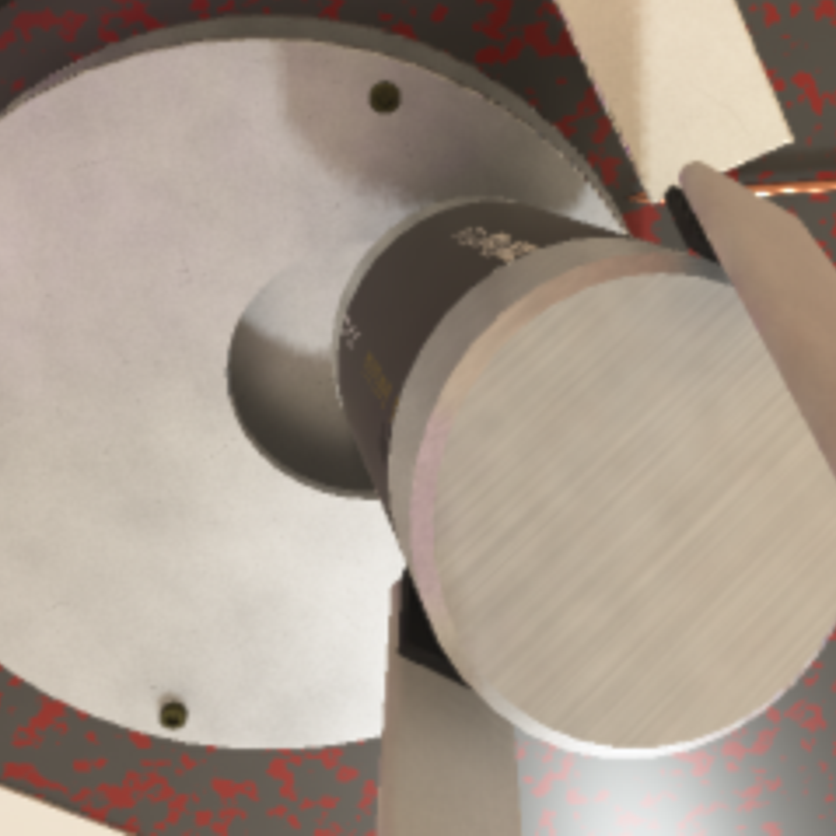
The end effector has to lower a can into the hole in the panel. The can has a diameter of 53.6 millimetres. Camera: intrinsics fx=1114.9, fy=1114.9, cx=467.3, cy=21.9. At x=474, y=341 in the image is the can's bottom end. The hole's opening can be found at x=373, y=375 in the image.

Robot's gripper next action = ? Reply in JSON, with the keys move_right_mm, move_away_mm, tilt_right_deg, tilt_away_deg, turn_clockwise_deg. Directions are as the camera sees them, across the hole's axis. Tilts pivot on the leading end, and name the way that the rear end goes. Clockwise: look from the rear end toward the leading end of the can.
{"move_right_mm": -19.7, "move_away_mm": 16.9, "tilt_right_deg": -10, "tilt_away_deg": 20, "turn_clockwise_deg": 0}
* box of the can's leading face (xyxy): [341, 206, 601, 478]
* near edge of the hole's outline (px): x=369, y=242
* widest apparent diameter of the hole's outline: 292 px
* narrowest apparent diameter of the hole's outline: 256 px
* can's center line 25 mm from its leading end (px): x=509, y=372
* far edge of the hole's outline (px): x=377, y=499
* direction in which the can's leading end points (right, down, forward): [-0.22, 0.08, 0.97]
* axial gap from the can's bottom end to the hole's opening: 1.62 cm
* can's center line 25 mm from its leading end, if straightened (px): x=483, y=423
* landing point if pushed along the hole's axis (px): x=470, y=297
